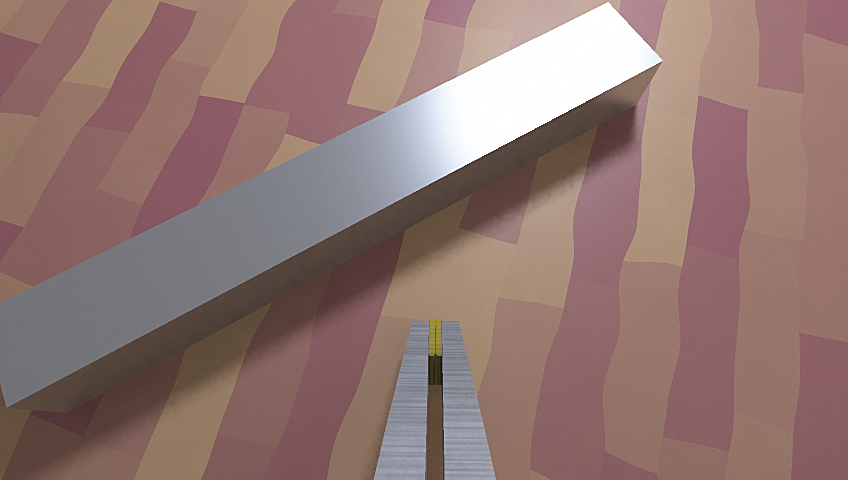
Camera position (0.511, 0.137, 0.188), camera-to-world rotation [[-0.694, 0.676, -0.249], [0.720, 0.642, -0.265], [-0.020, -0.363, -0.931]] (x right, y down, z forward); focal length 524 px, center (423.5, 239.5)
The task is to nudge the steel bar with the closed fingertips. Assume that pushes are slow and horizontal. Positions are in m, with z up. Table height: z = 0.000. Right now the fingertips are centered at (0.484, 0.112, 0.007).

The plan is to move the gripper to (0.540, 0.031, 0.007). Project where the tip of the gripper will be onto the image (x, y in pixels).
(166, 289)

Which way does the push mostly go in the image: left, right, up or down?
left

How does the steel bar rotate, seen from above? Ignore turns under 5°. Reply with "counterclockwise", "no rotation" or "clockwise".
clockwise
